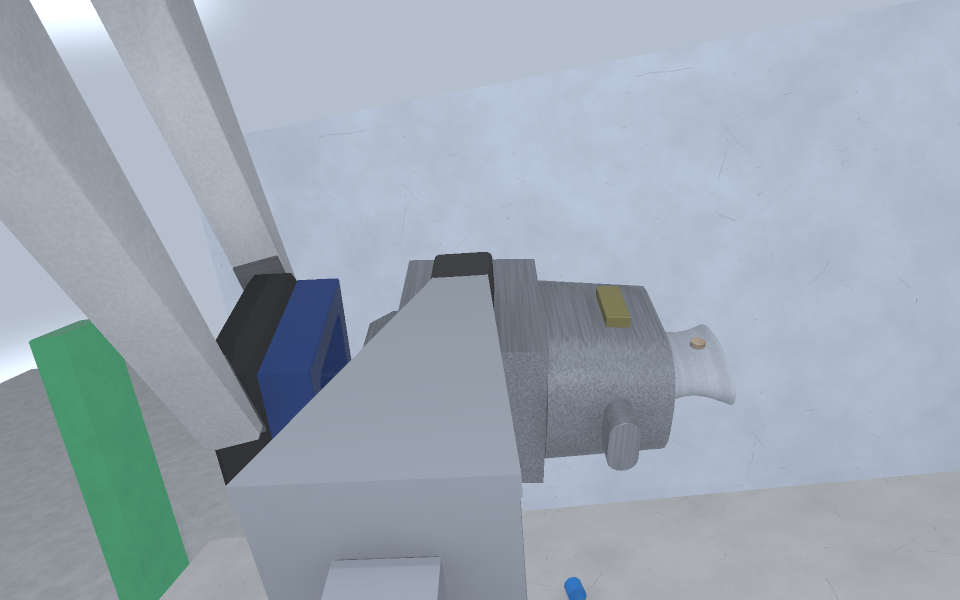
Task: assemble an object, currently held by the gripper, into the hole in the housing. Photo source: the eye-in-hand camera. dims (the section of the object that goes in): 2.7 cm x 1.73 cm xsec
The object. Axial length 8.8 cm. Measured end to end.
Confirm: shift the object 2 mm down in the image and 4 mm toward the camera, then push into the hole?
Not yet. Swing the object's tail end 2.3° up in the image, pivoting on its leading end. Then make that move, and guide it straight in.
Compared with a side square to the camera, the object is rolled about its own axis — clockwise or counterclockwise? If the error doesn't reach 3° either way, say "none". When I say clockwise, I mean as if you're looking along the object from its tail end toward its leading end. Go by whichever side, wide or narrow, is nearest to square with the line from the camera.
Counterclockwise
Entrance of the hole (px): (336, 376)
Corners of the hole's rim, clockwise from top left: (339, 312), (348, 374), (332, 447), (320, 379)
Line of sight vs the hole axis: 78.8°
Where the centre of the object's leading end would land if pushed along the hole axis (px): (338, 367)
